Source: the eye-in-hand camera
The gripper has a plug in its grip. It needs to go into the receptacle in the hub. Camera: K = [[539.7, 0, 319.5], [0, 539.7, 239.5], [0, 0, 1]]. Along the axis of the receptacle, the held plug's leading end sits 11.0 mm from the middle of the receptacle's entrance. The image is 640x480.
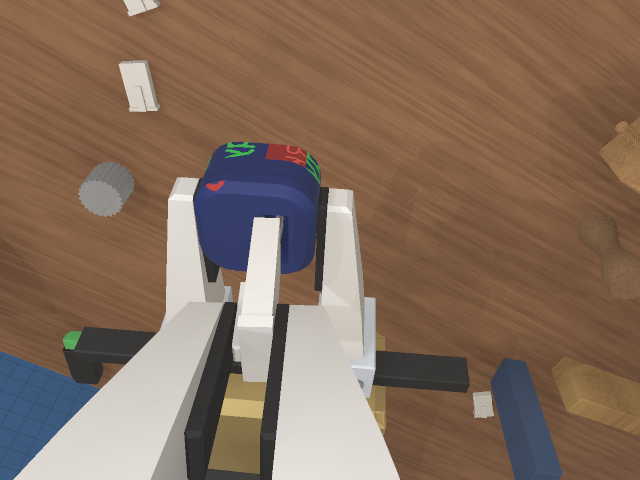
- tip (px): (268, 243)
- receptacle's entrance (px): (276, 240)
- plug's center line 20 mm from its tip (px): (259, 332)
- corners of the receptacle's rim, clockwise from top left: (263, 214), (288, 216), (288, 264), (265, 262)
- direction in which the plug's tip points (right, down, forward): [0.00, -0.69, 0.72]
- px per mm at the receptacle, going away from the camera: 3.5
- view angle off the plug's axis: 45°
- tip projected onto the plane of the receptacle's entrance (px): (275, 205)
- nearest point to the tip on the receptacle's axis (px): (268, 278)
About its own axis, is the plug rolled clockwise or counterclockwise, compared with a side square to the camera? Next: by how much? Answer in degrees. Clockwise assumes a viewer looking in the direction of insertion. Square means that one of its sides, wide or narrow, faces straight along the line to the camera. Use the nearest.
counterclockwise, 6°
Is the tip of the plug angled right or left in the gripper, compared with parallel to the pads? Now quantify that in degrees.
0°
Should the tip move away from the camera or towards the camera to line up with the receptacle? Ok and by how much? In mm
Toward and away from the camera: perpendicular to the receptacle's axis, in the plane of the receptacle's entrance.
away, 9.2 mm
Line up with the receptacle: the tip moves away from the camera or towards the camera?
away
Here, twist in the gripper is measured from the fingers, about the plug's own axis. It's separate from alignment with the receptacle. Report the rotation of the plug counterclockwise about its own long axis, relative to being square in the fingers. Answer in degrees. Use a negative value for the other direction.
0
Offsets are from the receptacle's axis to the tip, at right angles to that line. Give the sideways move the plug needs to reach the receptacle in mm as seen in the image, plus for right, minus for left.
+1.4 mm
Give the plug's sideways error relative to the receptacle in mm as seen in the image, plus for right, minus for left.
-1.4 mm
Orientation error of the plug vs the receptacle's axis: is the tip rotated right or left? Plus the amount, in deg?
left, 4°
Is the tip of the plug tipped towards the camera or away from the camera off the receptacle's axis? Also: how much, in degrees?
towards, 1°
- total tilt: 4°
